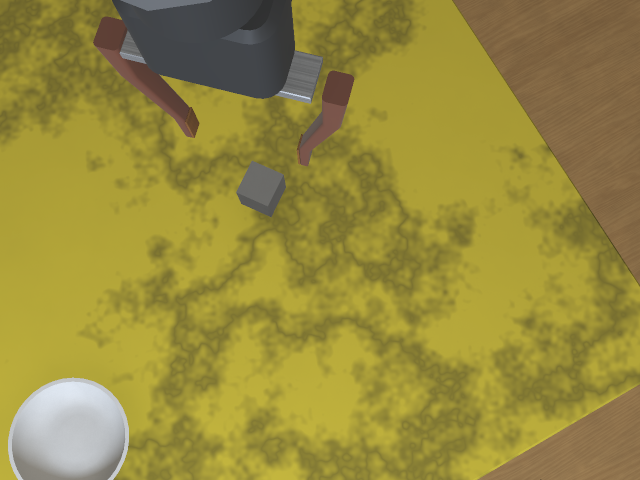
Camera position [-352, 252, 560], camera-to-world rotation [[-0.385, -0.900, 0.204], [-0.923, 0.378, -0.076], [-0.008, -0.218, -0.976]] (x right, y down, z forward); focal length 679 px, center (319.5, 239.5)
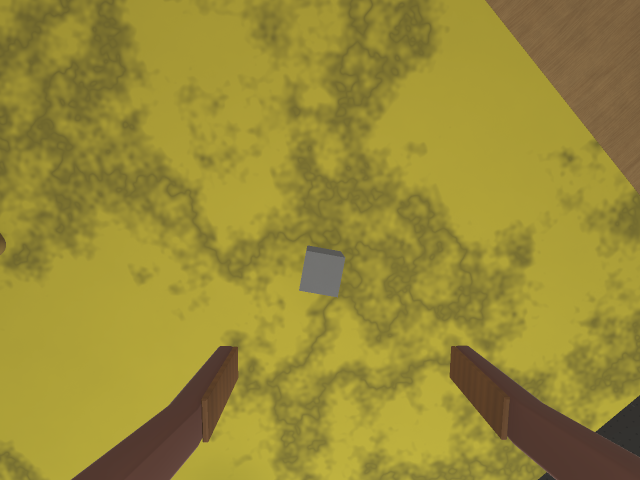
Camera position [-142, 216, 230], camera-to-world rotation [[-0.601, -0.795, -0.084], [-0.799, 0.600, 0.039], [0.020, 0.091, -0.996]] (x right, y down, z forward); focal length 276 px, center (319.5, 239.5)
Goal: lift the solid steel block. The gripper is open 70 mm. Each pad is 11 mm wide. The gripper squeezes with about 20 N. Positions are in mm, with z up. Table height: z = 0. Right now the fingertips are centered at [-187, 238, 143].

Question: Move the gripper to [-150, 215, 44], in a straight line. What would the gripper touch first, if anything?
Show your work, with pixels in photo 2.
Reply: Path of the gripper's tip: [344, 361] to [323, 222]
Height above the table: 143 mm to 44 mm
Nothing is in the way.
Answer: Nothing

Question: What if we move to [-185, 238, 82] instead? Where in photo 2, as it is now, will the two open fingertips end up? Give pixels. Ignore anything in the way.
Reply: [267, 300] and [394, 300]

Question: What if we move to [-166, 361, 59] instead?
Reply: [102, 380] and [212, 379]

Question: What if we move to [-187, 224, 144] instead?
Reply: [271, 338] and [485, 338]

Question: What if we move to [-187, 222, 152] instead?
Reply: [271, 347] and [507, 347]

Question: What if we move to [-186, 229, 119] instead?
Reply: [269, 317] and [436, 317]

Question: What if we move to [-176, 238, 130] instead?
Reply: [229, 319] and [415, 320]

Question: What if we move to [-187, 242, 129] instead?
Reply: [239, 348] and [421, 348]

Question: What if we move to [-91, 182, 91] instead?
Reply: [235, 84] and [380, 87]
